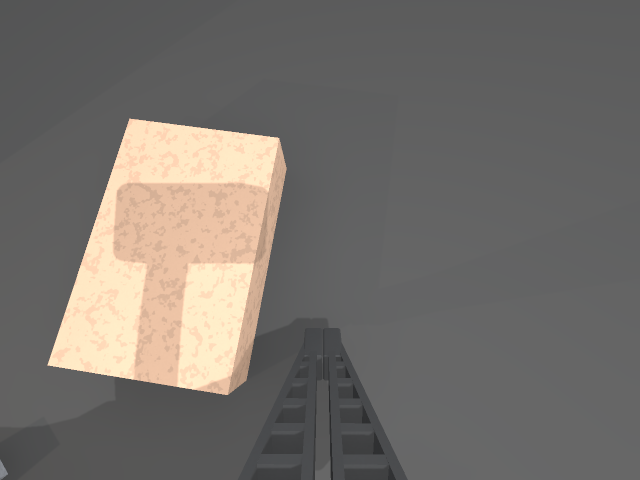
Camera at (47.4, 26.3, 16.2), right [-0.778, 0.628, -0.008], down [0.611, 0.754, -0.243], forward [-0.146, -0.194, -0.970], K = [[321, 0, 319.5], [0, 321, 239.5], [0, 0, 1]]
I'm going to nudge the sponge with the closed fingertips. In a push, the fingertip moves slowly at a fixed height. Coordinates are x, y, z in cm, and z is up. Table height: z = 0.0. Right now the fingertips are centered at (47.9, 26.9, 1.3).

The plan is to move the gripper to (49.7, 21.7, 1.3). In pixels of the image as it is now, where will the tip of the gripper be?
(224, 273)

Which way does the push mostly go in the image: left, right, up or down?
left

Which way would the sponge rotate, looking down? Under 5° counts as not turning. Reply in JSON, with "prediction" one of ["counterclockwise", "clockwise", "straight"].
{"prediction": "straight"}
